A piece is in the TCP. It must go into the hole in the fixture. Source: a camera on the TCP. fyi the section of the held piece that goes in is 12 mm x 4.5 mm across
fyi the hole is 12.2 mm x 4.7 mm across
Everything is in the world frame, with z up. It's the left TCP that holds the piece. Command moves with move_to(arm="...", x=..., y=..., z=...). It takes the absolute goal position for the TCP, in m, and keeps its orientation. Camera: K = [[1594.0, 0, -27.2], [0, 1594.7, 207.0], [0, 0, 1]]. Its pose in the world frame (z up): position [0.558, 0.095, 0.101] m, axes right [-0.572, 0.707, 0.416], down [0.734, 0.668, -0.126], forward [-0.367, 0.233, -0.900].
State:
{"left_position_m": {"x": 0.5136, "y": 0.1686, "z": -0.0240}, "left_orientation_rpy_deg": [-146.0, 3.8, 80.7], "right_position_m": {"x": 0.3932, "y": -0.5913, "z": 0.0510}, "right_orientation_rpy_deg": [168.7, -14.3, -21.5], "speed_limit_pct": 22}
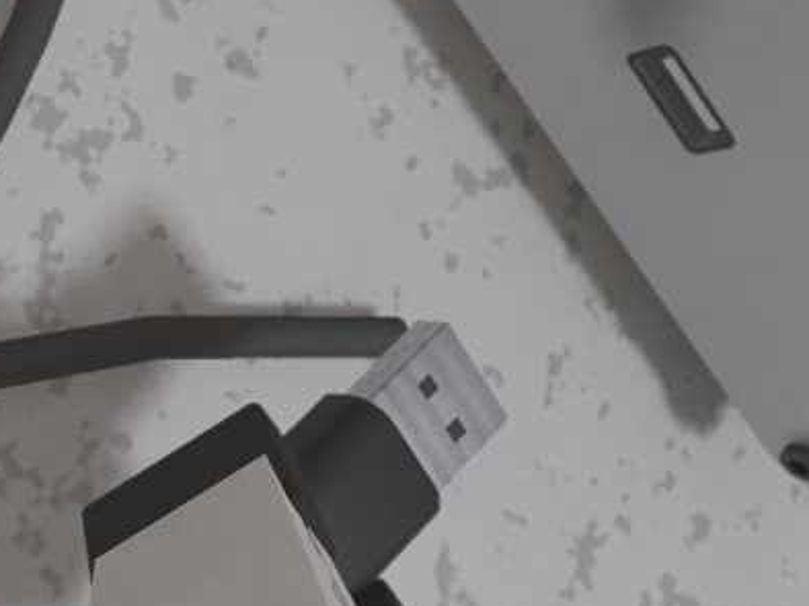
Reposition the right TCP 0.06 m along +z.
move_to(arm="right", x=0.3932, y=-0.5913, z=0.1110)
